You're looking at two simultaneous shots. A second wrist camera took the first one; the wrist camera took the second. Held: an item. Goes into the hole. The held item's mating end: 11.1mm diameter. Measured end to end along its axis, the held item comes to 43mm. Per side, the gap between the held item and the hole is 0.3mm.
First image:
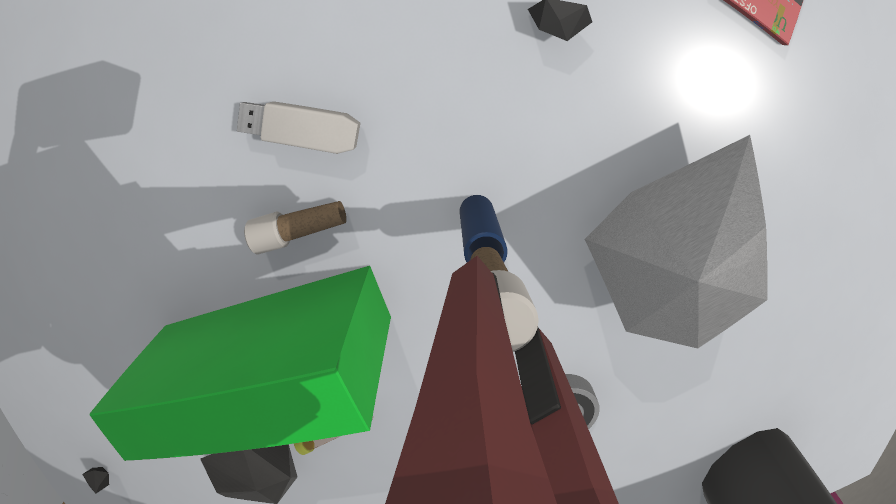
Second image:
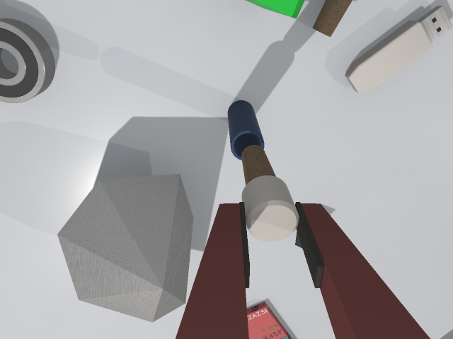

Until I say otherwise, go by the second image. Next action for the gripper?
Swing the item's tail end 3.9 degrees closer to the camera, pivoting on its tip. Shift the item 1 mm left. Then slide it straight in.
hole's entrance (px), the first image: x=485, y=253
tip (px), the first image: x=485, y=261
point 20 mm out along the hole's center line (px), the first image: x=491, y=280
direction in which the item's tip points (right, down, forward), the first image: [-0.03, -0.31, 0.95]
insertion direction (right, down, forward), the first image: [-0.01, -0.38, 0.92]
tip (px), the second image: x=253, y=155
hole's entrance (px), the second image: x=247, y=146
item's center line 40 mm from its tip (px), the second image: x=271, y=218
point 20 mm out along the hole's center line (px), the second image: x=251, y=167
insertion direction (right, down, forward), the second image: [-0.03, -0.45, 0.89]
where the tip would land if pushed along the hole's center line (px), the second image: x=251, y=146
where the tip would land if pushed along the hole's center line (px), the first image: x=483, y=249
